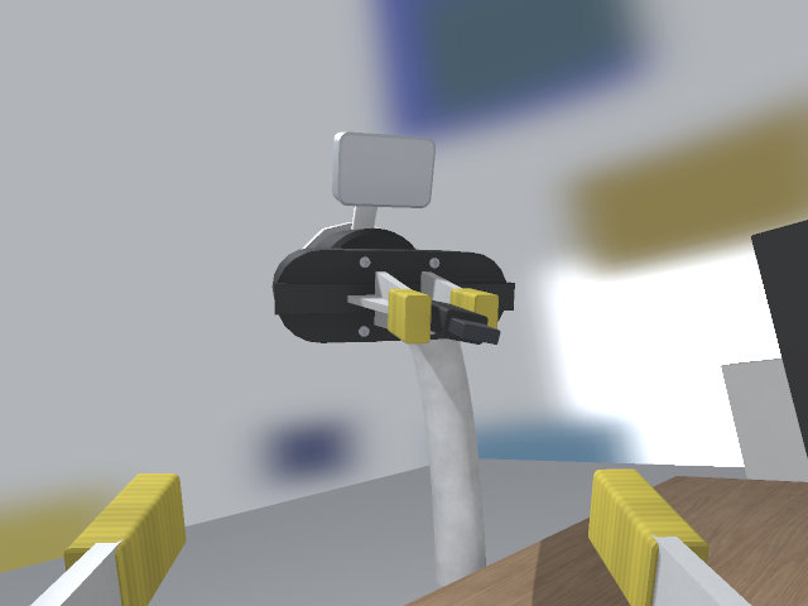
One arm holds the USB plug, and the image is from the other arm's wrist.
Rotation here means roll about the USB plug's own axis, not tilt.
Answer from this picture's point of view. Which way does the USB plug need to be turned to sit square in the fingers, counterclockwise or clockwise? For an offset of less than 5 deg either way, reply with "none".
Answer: counterclockwise
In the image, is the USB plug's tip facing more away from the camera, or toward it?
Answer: toward
